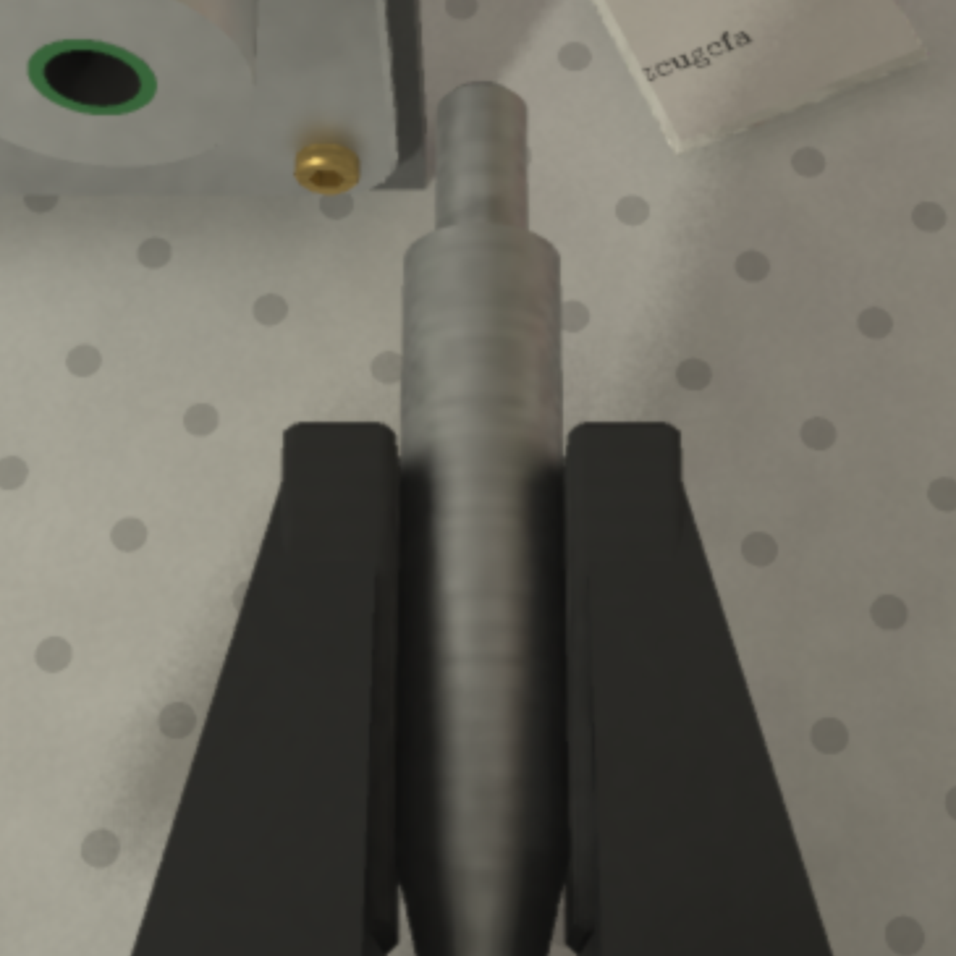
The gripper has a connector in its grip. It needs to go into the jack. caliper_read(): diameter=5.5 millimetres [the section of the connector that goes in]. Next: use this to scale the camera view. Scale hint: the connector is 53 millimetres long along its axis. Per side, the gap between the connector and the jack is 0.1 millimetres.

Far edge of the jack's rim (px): (96, 105)
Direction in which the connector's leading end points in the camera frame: [0.00, -0.96, 0.29]
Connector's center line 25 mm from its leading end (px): (481, 488)
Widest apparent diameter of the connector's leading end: 63 px
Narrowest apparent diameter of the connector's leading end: 37 px
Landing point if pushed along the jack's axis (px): (481, 83)
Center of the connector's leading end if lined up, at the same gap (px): (91, 94)
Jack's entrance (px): (92, 78)
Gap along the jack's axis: 1.1 mm

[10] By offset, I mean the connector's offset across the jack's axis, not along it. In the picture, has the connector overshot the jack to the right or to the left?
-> It has overshot to the right.

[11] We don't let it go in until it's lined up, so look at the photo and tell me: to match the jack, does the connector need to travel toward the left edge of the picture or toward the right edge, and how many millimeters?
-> Toward the left edge, 23.2 mm
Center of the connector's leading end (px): (481, 99)
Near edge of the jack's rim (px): (88, 49)
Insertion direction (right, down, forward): [0.00, -0.96, 0.29]
